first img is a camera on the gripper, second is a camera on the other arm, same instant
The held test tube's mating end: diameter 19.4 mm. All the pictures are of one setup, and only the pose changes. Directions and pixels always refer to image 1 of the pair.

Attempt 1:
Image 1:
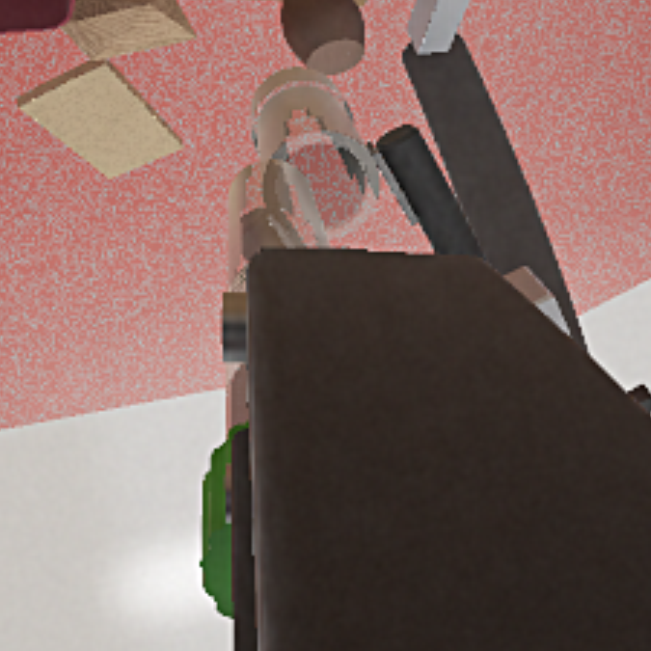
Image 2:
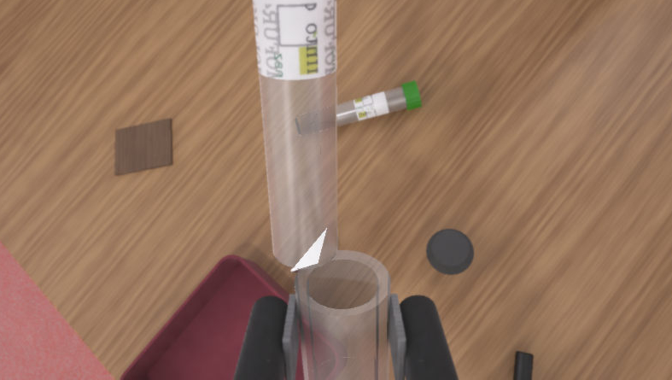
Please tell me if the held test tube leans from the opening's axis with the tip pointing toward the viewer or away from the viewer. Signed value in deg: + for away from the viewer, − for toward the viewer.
3

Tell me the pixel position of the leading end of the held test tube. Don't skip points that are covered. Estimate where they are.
(270, 198)

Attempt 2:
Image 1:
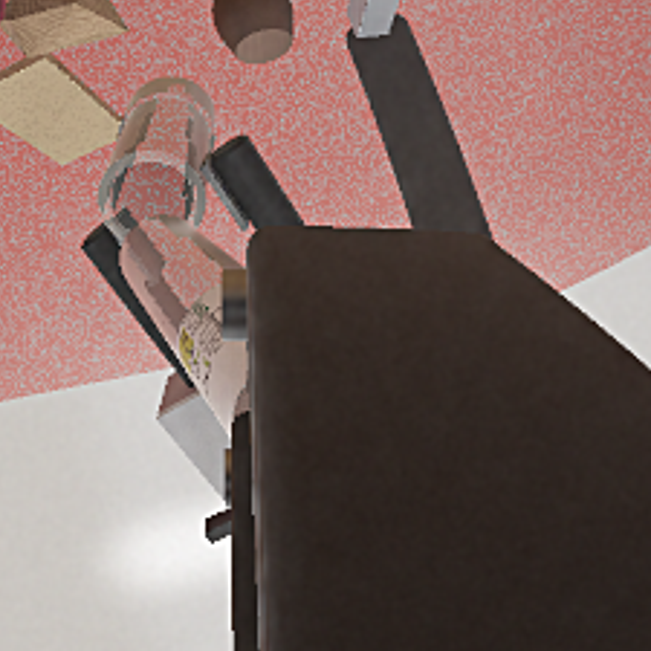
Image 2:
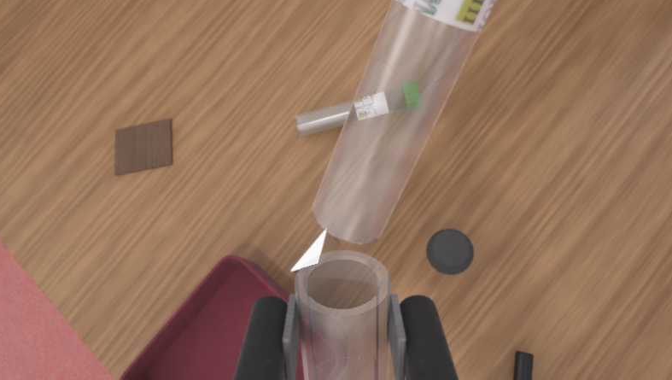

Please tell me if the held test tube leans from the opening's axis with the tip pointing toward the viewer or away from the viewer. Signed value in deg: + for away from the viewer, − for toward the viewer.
16

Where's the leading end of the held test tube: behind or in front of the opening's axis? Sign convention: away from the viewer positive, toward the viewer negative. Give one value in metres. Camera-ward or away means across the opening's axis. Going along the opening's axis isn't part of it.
0.0021

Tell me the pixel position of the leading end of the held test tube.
(160, 254)
